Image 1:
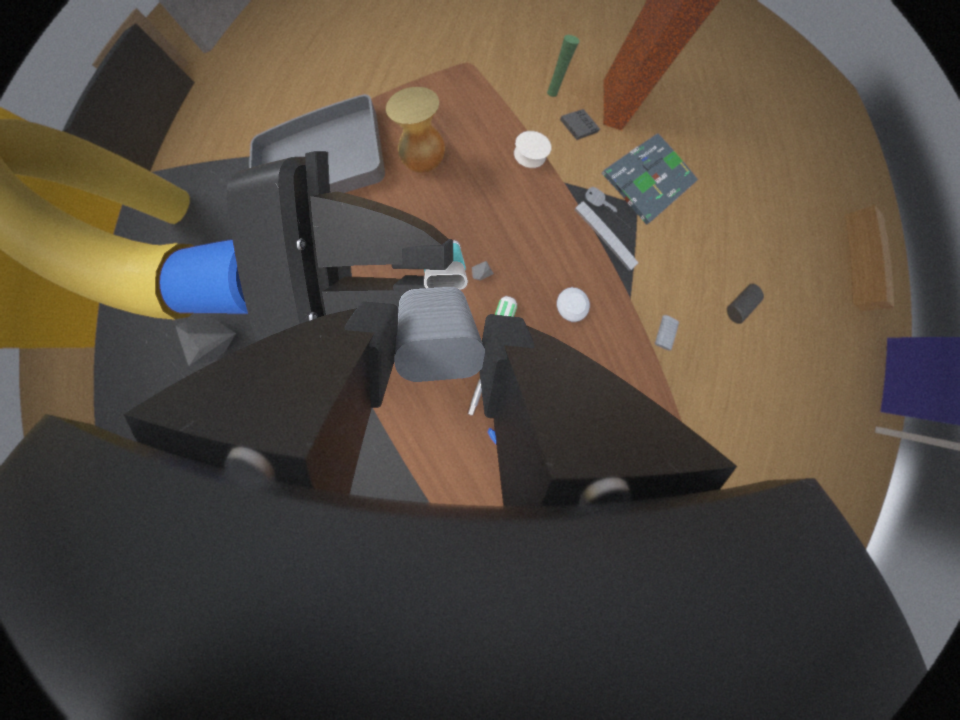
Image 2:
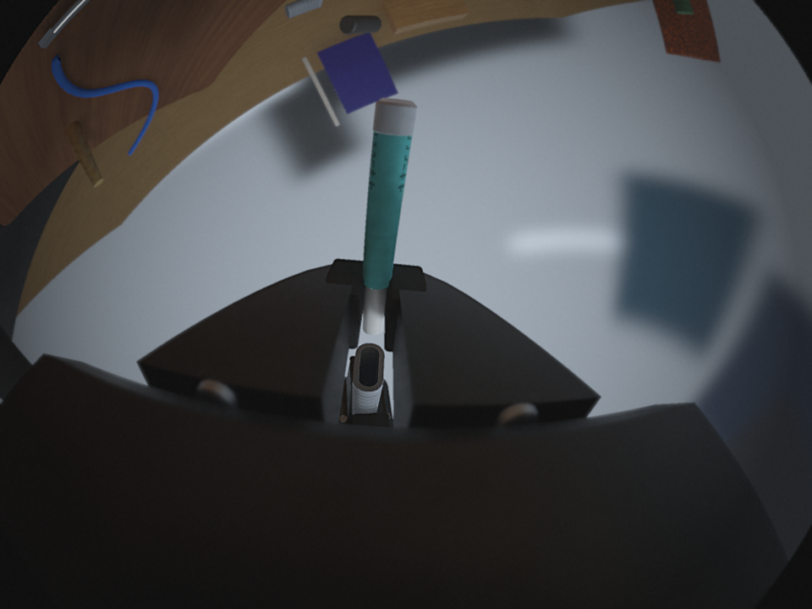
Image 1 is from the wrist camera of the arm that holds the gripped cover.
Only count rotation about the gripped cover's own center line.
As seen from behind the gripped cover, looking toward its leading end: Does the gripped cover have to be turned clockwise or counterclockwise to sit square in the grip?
Clockwise

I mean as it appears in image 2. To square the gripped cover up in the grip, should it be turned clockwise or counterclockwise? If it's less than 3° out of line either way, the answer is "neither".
Counterclockwise

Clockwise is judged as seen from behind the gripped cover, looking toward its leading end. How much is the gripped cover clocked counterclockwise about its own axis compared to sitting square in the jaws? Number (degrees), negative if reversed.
8

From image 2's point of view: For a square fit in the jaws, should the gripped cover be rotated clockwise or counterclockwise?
Counterclockwise

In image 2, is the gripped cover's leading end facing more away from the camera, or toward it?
Toward
